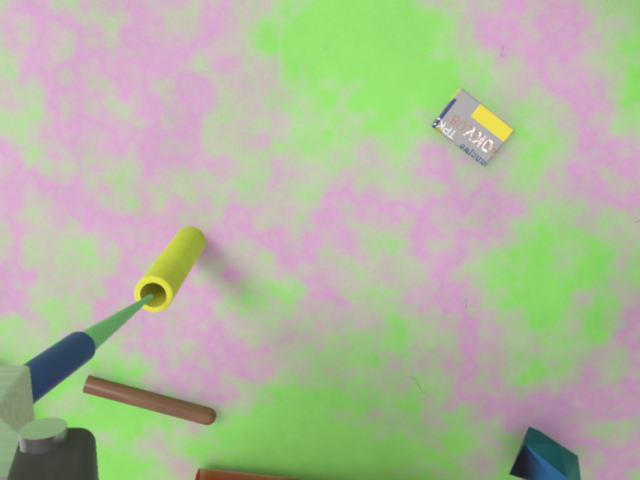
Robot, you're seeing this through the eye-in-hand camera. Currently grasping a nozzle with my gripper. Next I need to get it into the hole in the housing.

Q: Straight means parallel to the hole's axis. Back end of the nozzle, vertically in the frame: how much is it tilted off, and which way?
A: 6.2°, up

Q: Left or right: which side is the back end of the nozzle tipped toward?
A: Left

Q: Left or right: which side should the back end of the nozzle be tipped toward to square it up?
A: Right

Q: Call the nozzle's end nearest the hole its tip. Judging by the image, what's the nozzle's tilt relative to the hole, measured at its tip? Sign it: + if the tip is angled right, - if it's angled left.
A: 6.0°

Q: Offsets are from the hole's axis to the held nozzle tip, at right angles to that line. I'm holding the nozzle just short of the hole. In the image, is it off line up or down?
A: up

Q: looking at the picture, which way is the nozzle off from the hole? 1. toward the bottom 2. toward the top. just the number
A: 2
